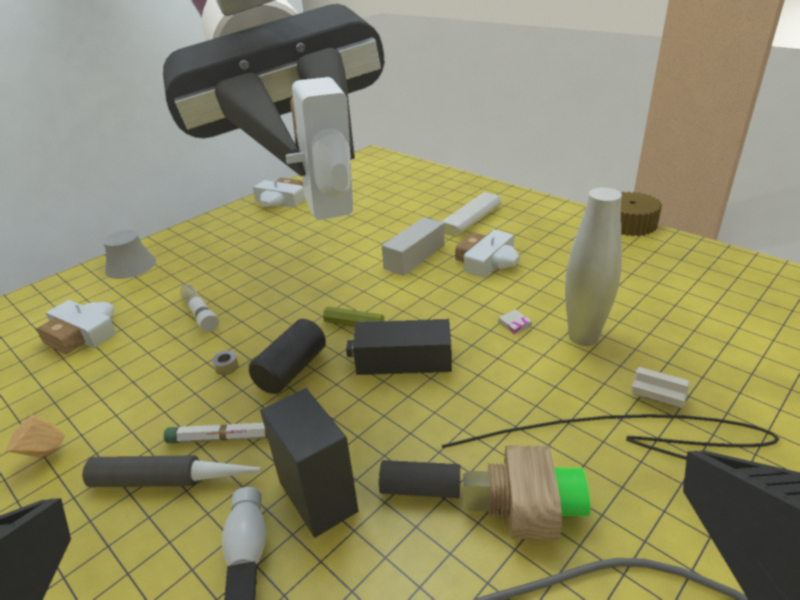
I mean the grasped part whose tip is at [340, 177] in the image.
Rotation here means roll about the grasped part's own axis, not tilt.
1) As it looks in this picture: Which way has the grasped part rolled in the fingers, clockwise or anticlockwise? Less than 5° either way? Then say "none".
clockwise

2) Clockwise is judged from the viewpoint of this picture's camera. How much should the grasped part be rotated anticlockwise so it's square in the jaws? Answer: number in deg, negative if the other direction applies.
11
